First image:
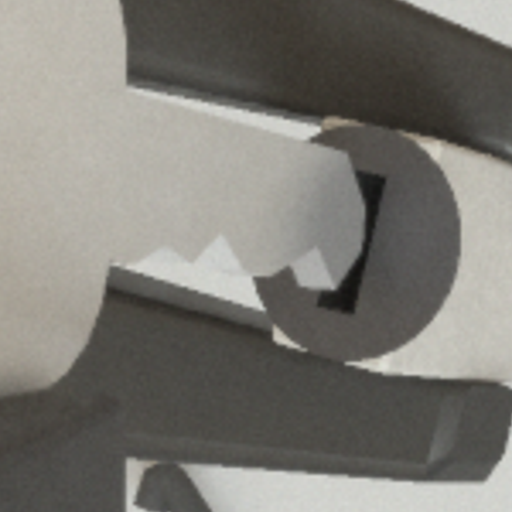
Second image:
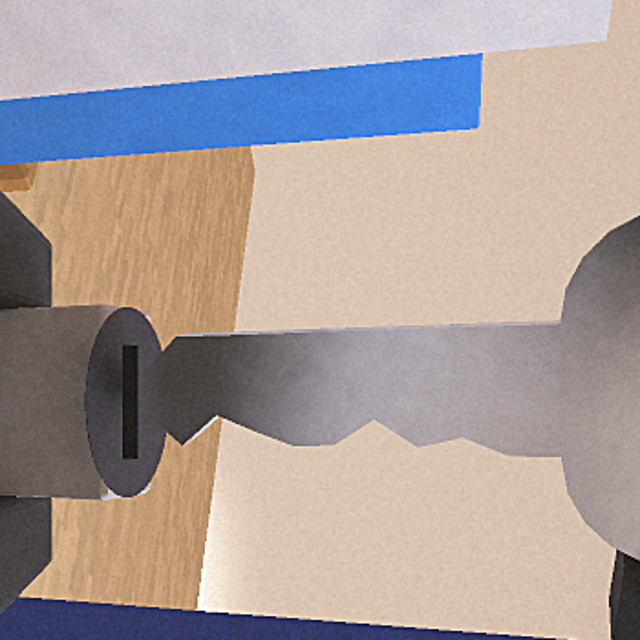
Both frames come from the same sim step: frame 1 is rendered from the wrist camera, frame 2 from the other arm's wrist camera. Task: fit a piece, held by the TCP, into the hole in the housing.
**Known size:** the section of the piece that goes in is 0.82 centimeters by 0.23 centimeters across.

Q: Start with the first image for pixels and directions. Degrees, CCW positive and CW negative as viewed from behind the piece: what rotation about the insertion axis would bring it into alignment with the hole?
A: -10°
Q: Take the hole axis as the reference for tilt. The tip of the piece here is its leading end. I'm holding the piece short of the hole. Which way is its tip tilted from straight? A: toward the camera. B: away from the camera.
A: B
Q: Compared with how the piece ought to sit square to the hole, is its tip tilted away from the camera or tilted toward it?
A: Away from the camera
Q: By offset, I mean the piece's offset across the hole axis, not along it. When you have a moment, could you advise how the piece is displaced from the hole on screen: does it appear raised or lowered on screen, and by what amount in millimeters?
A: Raised, 0.8 mm
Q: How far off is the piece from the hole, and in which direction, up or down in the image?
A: 0.8 mm up
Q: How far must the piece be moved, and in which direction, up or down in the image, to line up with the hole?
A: 0.8 mm down
